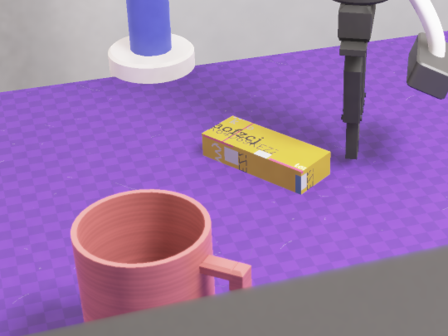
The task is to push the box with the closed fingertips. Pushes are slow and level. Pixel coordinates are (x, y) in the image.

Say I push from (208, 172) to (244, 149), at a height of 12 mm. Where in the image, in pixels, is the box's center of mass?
(265, 153)

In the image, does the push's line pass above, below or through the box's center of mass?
Above it

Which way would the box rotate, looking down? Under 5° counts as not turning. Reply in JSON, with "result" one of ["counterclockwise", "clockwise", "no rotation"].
{"result": "clockwise"}
